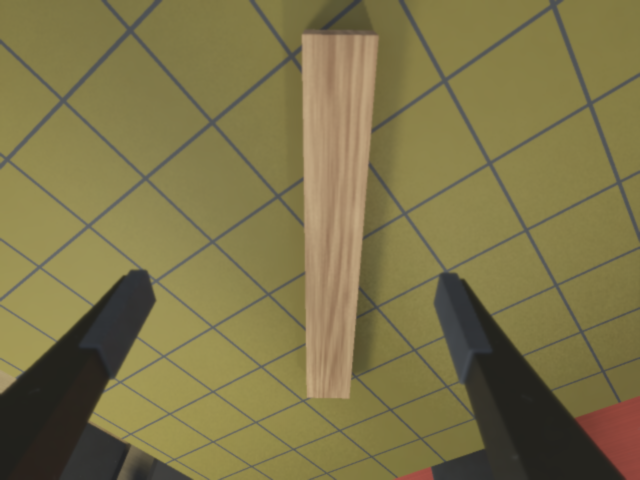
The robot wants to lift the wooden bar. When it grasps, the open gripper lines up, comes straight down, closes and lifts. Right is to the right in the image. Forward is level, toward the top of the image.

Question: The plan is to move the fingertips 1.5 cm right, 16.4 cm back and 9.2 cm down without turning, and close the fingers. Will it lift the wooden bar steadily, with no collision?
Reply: Yes

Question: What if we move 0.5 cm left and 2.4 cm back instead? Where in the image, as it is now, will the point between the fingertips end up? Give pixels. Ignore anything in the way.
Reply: [283, 336]

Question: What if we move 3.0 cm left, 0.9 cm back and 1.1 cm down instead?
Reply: [217, 285]

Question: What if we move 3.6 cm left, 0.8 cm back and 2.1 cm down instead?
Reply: [206, 266]
